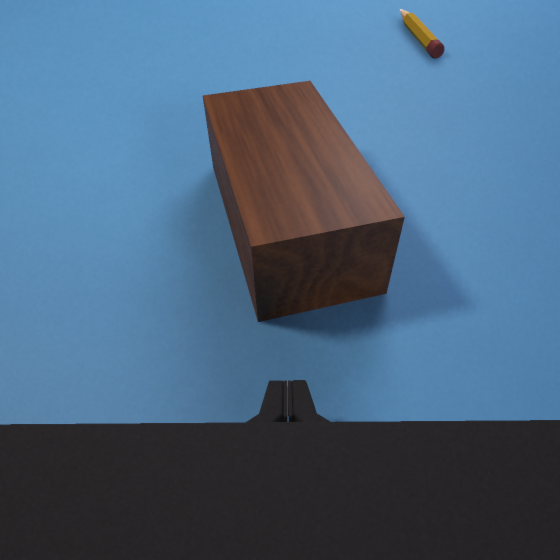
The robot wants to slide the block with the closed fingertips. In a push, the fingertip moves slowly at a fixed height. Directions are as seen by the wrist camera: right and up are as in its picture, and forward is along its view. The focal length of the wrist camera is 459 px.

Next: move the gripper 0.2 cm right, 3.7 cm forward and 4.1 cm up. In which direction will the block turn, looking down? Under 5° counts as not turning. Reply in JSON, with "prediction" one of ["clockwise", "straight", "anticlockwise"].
{"prediction": "straight"}
